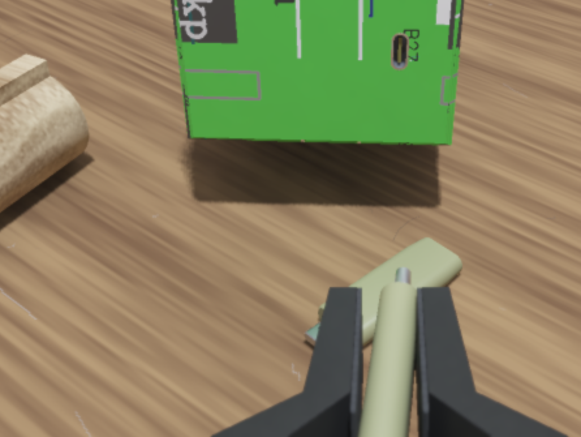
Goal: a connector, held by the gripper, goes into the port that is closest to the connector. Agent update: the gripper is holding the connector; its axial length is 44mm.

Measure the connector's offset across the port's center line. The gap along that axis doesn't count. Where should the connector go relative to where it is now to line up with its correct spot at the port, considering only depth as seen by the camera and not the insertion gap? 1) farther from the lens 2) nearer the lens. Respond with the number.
2

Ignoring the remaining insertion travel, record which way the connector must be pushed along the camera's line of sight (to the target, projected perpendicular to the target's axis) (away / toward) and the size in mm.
Toward, 3.0 mm

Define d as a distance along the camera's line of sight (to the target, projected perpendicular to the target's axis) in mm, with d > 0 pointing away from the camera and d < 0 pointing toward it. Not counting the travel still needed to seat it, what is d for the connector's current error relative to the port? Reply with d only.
3.0

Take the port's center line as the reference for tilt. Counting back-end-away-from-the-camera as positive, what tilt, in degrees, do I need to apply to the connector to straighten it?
2 degrees

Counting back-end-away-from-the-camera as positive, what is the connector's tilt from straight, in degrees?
-2 degrees

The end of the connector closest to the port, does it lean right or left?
It leans right.

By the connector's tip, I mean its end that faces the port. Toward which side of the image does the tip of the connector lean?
Right
